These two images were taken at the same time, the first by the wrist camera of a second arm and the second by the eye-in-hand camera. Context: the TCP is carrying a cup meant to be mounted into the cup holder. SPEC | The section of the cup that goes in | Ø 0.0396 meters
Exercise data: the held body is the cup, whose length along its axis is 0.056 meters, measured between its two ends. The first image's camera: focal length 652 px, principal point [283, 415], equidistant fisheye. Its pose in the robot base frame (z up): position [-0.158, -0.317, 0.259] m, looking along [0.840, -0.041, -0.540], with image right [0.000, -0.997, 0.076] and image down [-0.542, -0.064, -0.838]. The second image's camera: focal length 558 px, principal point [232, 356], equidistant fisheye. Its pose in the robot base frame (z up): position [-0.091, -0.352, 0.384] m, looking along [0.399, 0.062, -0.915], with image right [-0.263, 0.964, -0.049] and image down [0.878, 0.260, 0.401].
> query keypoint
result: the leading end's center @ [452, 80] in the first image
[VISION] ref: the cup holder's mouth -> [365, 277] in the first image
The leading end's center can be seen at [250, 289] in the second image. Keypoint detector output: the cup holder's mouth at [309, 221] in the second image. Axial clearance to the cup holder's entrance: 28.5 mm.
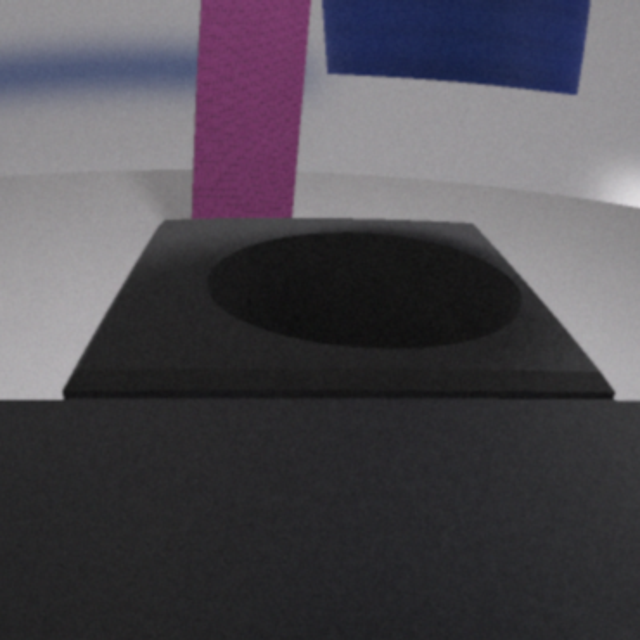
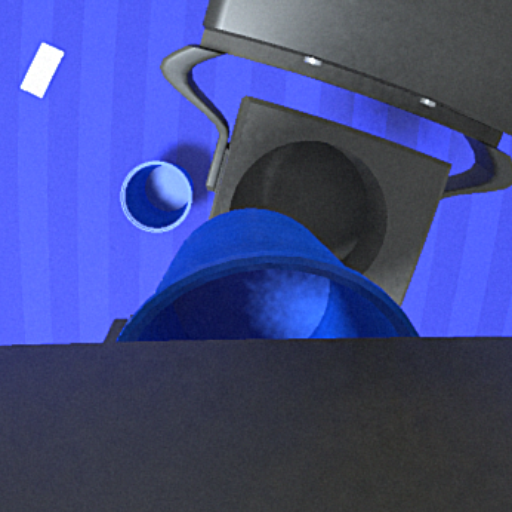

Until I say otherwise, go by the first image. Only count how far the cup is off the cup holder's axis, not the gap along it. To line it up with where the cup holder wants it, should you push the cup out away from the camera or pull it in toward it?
Pull in
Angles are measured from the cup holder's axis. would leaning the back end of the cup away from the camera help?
no
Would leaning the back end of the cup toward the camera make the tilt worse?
No
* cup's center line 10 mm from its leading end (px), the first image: [454, 19]
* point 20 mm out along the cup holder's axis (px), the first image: [372, 142]
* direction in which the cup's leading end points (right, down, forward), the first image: [0.00, 0.86, 0.51]
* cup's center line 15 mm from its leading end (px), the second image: [254, 314]
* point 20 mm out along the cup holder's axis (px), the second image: [322, 236]
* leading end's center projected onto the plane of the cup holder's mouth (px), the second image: [245, 259]
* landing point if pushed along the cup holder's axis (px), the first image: [439, 247]
